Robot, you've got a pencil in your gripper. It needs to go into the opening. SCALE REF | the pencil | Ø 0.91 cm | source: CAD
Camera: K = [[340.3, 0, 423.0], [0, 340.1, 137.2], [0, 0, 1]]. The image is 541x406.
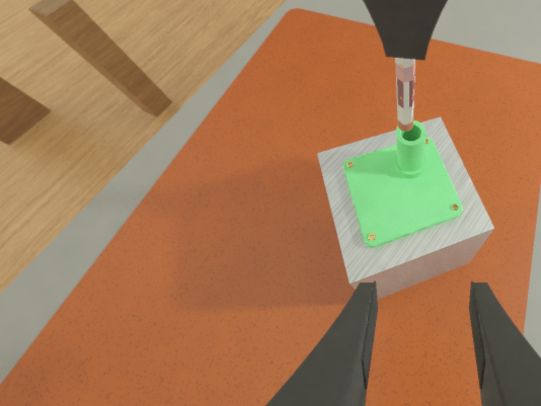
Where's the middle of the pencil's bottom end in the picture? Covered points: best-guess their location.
[405, 125]

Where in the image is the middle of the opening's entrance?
[410, 132]

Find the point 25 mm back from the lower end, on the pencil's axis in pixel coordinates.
[405, 102]

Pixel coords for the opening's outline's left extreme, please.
[401, 132]

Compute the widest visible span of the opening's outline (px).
20

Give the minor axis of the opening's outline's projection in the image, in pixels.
17

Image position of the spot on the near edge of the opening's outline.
[411, 140]

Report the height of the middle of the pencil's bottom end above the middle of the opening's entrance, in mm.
8

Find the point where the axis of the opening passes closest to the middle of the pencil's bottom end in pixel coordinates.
[411, 124]

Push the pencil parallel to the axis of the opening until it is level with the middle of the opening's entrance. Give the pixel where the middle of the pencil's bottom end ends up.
[405, 132]

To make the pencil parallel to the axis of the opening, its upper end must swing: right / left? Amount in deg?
1° left

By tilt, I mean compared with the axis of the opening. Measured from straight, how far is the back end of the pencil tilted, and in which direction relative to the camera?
5°, toward the camera
